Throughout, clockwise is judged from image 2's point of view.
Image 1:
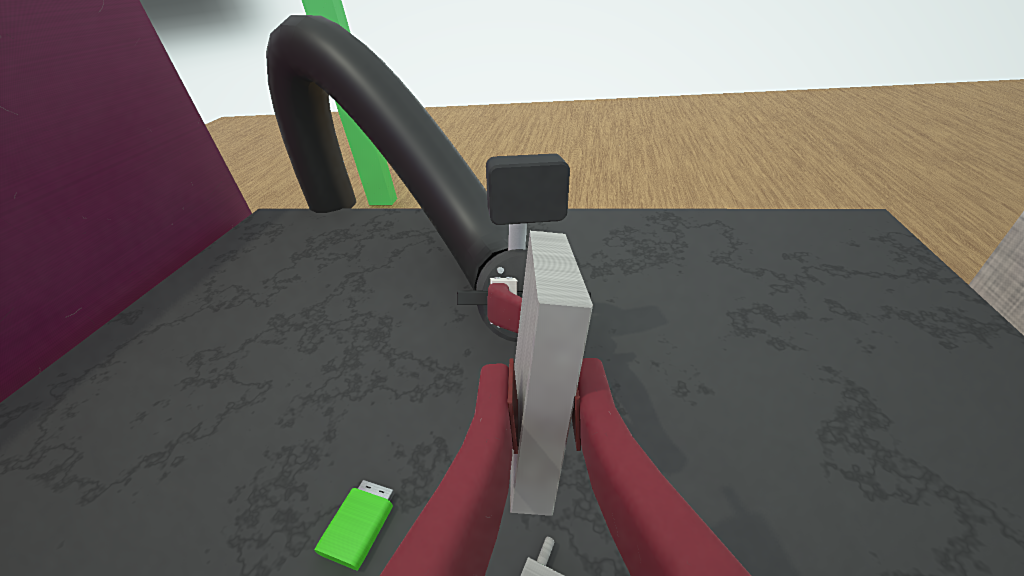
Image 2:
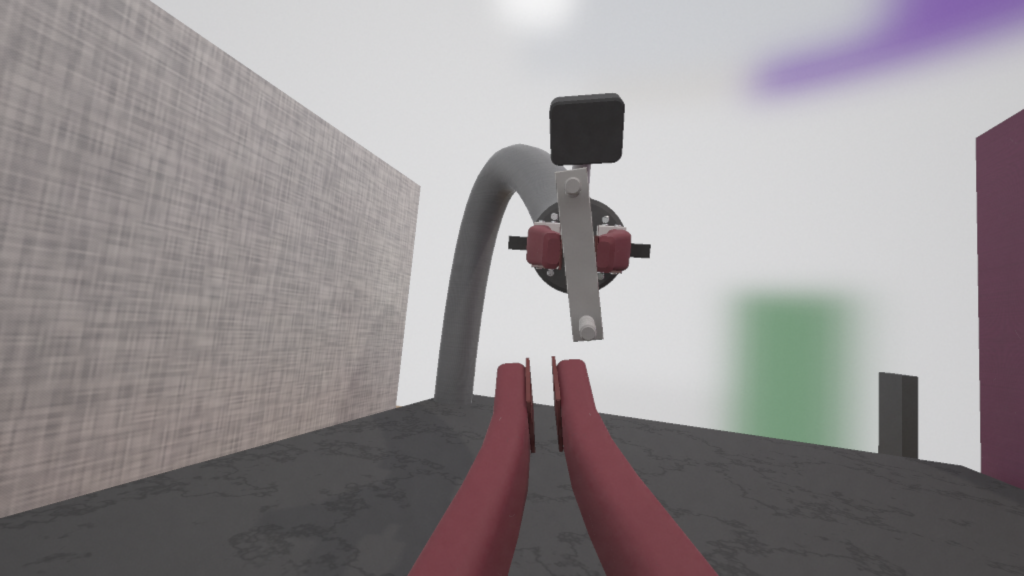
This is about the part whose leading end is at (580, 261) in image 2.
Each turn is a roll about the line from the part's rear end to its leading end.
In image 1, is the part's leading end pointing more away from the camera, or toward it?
away
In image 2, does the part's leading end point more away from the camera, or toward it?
toward
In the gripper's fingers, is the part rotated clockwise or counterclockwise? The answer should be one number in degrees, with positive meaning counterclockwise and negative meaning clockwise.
+10
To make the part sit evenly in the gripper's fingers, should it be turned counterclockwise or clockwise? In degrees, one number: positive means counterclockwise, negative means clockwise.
-10
